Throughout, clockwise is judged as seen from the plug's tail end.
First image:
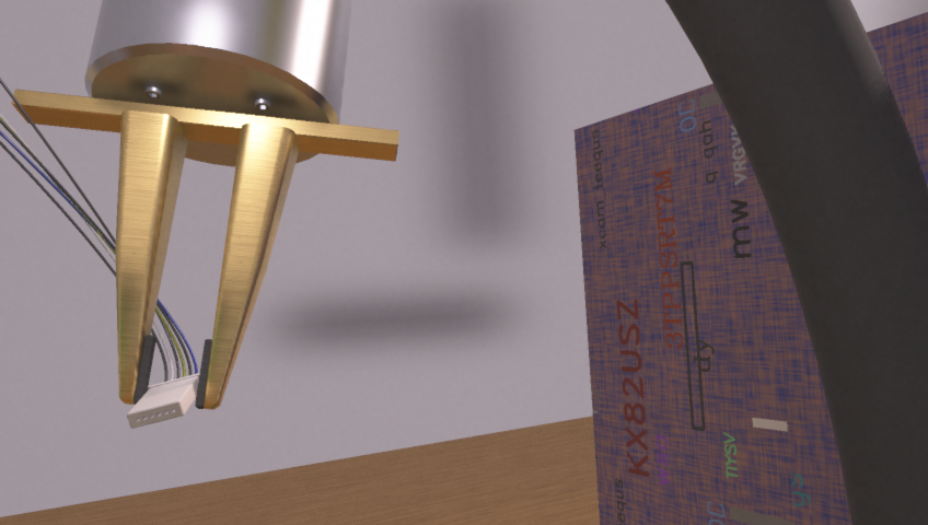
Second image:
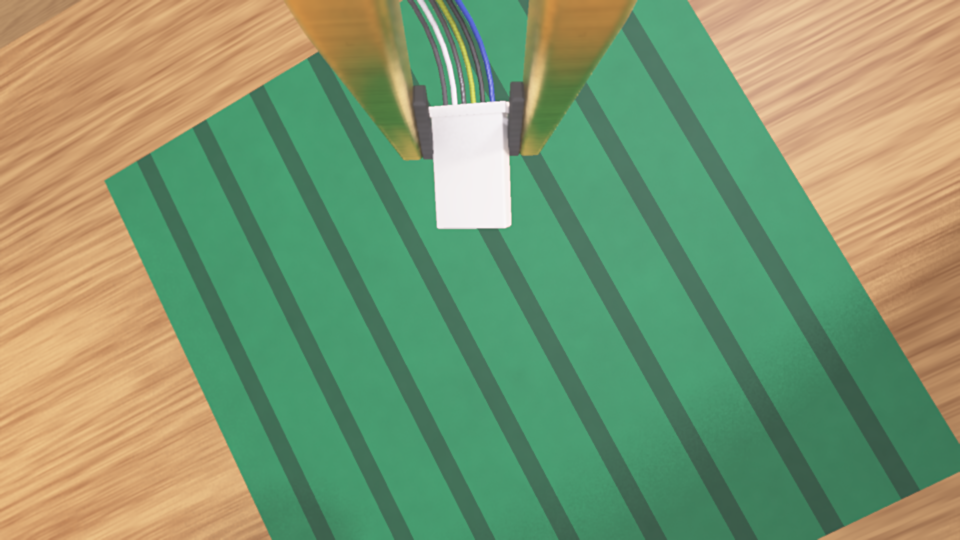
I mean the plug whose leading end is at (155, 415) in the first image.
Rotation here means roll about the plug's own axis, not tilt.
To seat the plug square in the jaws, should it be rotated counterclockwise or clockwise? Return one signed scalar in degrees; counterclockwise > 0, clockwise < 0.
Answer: 19
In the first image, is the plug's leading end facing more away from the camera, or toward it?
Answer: Toward
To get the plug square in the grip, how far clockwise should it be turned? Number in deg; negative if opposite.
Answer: -19
